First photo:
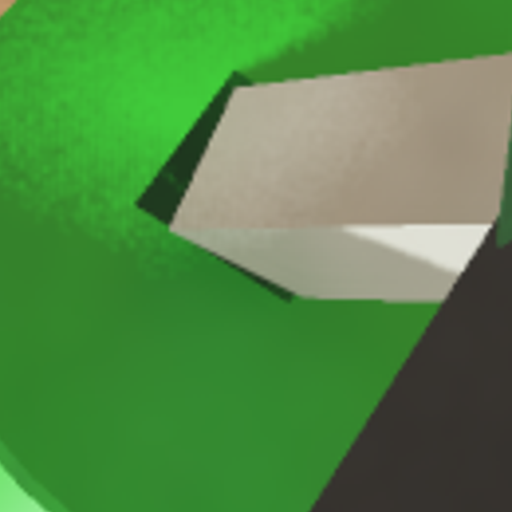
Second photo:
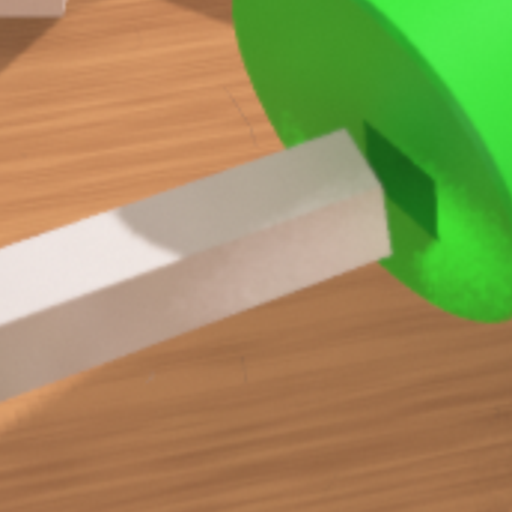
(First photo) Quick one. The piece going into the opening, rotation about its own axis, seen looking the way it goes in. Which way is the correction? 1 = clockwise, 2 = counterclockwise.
1

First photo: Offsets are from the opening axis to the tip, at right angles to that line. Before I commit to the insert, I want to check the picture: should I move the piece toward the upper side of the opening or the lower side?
Move it toward the upper side in the picture.

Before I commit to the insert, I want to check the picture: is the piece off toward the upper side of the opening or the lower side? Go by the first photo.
It's off toward the lower side in the picture.

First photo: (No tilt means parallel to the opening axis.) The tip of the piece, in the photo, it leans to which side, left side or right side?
left

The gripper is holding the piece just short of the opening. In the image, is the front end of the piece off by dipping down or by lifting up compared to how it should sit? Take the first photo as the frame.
up
